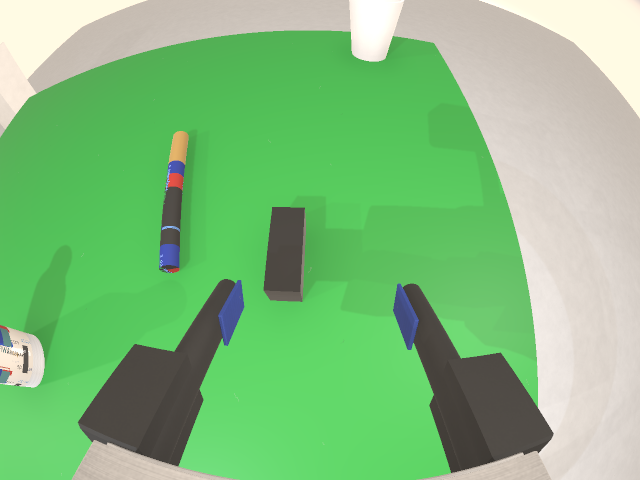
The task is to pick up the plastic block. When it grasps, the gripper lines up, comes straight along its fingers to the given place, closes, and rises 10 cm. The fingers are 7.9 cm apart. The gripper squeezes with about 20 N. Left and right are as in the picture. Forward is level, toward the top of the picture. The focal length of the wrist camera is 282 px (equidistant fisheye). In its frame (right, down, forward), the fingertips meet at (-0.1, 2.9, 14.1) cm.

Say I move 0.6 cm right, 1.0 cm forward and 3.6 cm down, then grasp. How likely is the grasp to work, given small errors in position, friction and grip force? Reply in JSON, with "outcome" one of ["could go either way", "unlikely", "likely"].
{"outcome": "unlikely"}

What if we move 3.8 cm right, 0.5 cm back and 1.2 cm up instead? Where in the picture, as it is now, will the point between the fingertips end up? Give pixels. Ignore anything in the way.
(399, 299)

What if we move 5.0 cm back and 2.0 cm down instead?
(318, 391)

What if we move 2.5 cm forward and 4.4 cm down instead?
(318, 276)

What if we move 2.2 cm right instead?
(362, 296)

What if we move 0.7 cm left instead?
(304, 296)

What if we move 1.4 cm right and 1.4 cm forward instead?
(345, 271)

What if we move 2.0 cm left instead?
(278, 296)
